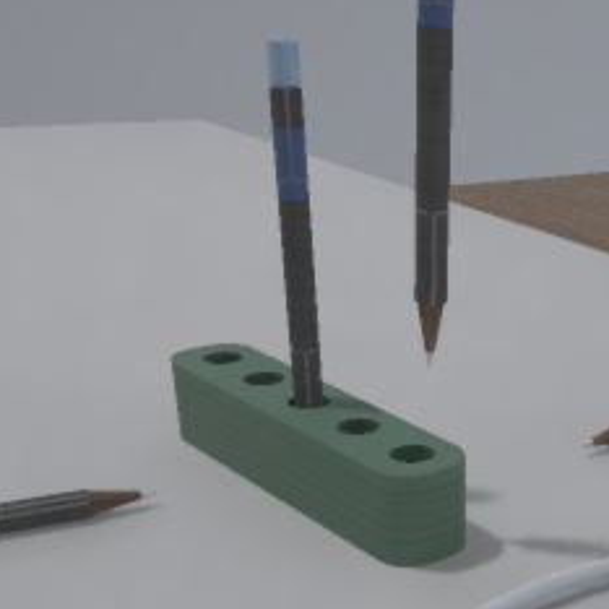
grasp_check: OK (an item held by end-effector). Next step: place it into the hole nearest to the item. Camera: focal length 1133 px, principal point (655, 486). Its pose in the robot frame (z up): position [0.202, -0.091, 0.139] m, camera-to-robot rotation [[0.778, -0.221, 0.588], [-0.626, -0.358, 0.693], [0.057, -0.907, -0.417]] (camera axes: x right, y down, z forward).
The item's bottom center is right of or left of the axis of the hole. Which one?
right

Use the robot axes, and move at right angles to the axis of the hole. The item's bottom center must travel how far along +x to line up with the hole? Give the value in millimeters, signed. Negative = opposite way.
-6

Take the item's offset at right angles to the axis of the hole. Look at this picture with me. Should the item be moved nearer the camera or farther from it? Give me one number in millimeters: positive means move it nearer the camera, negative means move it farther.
+4 mm

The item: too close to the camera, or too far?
Too far

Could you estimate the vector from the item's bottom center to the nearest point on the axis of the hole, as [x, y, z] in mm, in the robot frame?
[-6.3, -1.5, 0.0]

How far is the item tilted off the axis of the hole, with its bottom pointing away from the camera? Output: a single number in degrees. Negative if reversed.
0

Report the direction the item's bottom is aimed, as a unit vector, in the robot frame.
[-0.03, 0.03, -1.00]

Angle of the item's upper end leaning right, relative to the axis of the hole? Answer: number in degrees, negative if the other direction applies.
2

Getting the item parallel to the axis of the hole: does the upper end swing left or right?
left
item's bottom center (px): (429, 367)
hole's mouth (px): (412, 453)
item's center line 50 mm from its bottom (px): (432, 159)
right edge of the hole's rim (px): (435, 453)
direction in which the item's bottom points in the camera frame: [-0.10, 0.90, 0.42]
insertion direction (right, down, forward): [-0.06, 0.91, 0.42]
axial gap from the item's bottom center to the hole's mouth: 21 mm
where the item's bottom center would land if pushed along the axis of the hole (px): (431, 446)
